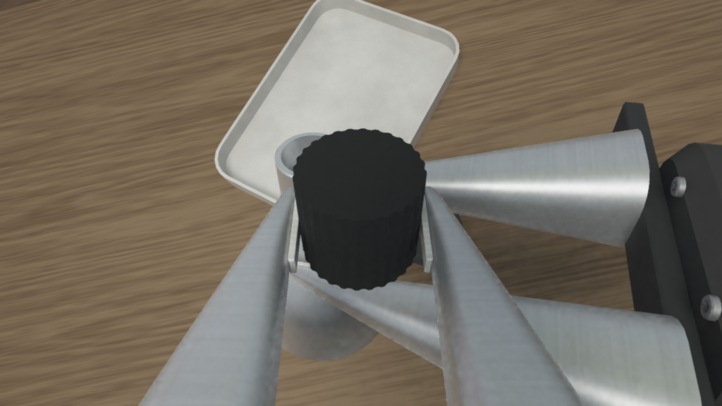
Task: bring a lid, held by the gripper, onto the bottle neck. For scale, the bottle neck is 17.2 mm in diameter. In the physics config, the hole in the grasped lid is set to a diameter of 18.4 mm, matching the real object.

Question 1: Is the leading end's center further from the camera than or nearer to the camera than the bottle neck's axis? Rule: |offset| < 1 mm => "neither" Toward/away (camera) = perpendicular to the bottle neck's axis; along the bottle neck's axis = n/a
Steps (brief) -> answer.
Leading end at (360, 241), bottle neck at (310, 154)
Gap along the axis ≈ 0.2 mm
Pushed straight on, it lands at (360, 242)
Its miss has a component of 90.6 px nearer to the camera
Scale that way ≈ 3.26 px/mm
Offset = 90.6 / 3.26 = 27.8 mm
=> nearer
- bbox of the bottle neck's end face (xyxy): [274, 131, 345, 178]
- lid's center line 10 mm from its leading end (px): (359, 208)
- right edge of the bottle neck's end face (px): (346, 151)
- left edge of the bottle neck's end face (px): (274, 156)
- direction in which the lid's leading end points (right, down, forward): [0.01, 0.68, 0.73]
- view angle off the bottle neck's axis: 49 deg
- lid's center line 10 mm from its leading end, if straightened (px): (359, 208)
